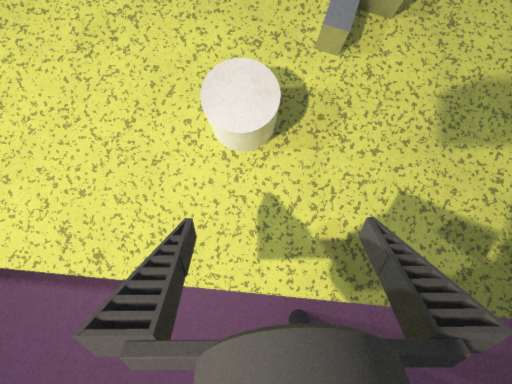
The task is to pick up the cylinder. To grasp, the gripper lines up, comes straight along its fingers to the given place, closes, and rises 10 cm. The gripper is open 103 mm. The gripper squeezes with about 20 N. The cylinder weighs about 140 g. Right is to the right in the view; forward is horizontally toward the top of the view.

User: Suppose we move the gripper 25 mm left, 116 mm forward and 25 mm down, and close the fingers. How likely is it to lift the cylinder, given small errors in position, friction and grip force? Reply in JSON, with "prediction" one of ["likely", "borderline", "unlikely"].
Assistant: {"prediction": "borderline"}

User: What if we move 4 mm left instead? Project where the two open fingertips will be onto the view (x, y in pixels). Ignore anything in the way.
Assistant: (188, 227) and (355, 226)
